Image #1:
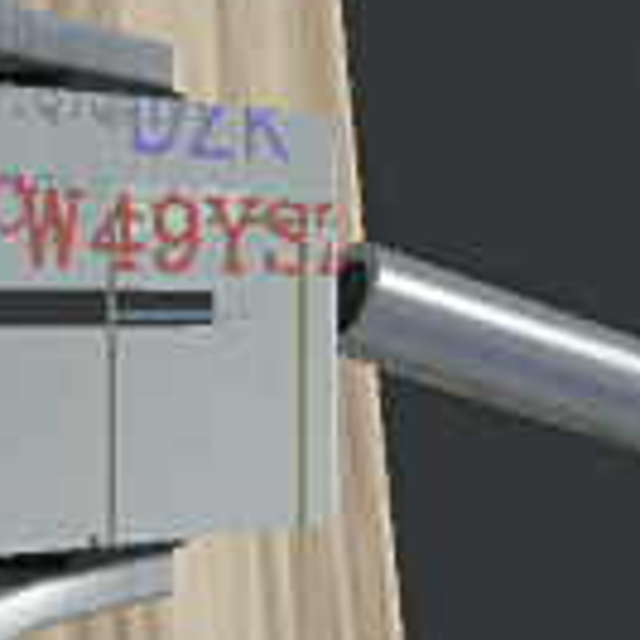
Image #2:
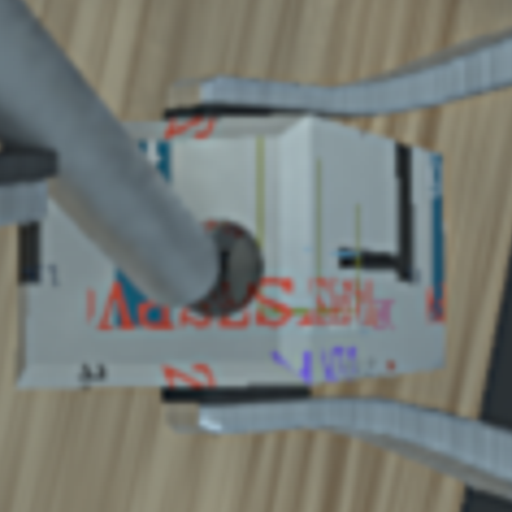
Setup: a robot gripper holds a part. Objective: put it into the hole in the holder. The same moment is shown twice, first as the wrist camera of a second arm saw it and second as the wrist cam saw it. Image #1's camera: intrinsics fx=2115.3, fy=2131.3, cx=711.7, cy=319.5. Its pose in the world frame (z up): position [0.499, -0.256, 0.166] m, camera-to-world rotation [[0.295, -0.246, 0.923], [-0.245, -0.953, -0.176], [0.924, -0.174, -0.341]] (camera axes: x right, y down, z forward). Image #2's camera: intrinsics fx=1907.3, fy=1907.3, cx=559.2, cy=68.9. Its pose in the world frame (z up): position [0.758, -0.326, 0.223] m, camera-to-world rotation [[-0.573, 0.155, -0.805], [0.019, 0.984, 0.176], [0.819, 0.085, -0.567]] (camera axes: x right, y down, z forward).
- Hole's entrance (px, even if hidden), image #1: (279, 292)
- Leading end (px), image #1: (346, 296)
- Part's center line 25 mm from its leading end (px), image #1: (609, 385)
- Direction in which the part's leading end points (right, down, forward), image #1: [-0.73, -0.27, -0.62]
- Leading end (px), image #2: (177, 265)
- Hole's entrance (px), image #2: (216, 268)
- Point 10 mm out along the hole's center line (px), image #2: (177, 266)
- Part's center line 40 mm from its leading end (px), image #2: (40, 110)
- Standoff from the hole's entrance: 0.0068 m
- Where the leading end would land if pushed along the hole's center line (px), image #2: (203, 267)
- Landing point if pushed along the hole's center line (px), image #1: (268, 295)

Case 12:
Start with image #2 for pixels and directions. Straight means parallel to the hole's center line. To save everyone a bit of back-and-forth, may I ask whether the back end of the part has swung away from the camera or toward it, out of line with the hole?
Toward

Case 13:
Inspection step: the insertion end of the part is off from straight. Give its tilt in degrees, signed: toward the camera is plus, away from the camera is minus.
-5.6°

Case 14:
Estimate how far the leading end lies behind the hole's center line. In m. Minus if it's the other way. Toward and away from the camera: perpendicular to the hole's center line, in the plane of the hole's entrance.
+0.0014

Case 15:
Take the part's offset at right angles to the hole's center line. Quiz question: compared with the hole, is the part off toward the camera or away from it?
Away from it
